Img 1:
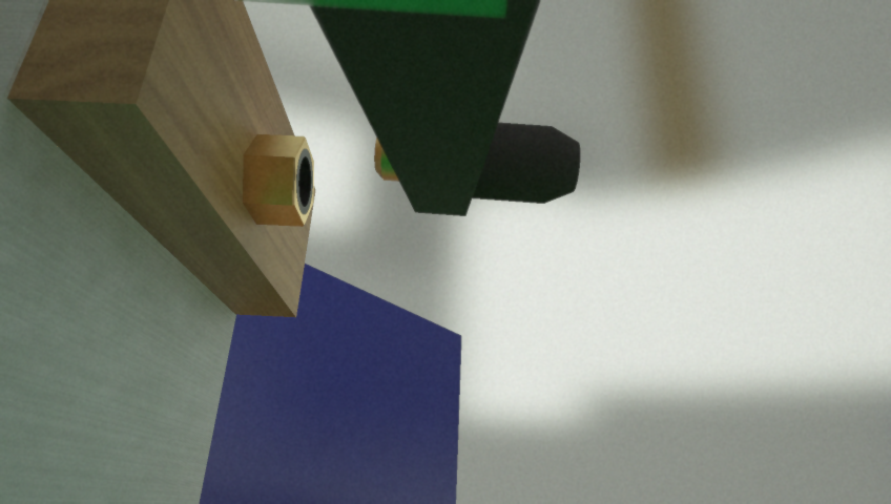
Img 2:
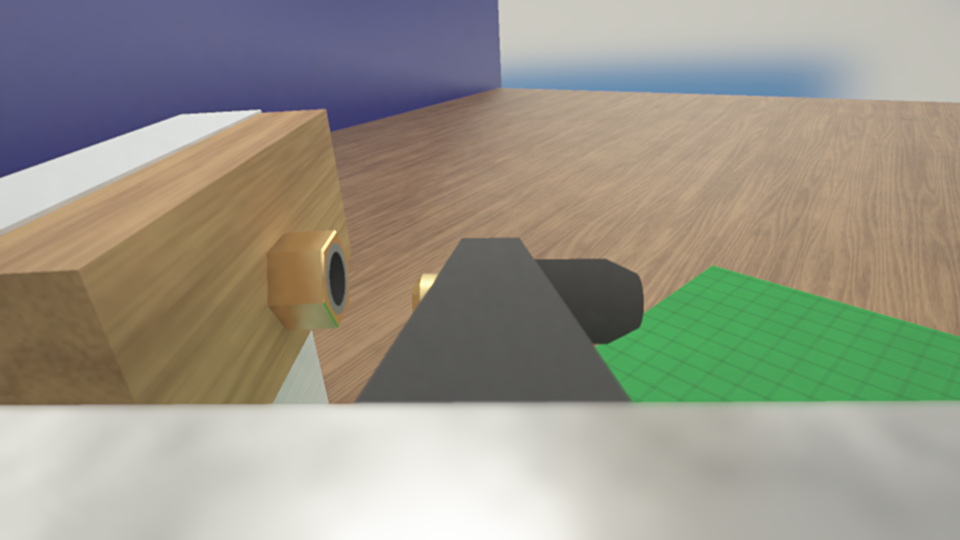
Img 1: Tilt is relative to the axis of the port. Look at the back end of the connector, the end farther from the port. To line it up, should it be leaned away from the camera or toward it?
Away
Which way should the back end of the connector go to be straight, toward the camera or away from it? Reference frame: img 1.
Away from the camera, by 2°.
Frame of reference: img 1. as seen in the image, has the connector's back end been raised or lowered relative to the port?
it's been lowered.
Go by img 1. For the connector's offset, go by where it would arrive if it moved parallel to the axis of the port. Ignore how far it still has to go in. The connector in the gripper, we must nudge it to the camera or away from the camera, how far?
Away from the camera, 12.9 mm.
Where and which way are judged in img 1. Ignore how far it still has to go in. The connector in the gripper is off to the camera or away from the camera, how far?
To the camera, 12.9 mm.
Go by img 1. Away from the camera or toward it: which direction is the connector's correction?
Away from the camera.
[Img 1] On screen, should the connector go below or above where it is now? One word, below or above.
below
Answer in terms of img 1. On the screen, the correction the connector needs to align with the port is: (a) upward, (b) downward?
(b) downward
